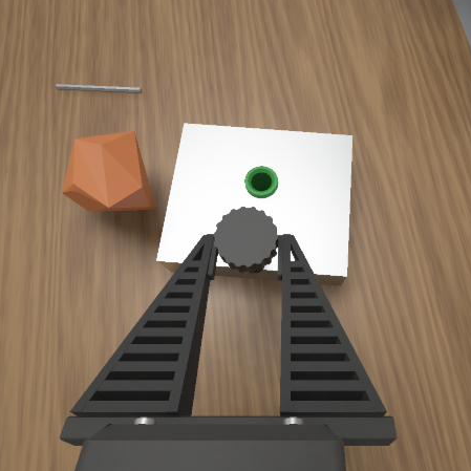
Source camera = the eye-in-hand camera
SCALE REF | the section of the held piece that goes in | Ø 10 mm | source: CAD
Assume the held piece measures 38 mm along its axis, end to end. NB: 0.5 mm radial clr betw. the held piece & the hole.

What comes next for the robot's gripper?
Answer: Shift the held piece 11.5 mm right and 43.1 mm farther from the camera. Then guide it straight in.

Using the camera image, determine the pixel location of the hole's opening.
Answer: (261, 180)

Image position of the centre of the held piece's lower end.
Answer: (255, 263)

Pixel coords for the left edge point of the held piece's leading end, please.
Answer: (245, 265)

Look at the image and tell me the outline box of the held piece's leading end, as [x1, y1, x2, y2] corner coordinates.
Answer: [245, 253, 265, 273]

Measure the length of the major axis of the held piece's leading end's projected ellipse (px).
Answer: 20 px

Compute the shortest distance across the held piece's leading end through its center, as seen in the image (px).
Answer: 19 px

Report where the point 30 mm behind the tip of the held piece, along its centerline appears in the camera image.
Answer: (248, 242)

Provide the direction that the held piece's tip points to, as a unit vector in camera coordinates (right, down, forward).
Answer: [0.00, 0.29, 0.96]

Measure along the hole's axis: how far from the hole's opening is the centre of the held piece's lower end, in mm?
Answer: 1.2 mm

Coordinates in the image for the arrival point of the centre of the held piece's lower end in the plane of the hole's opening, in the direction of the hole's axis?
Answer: (255, 264)
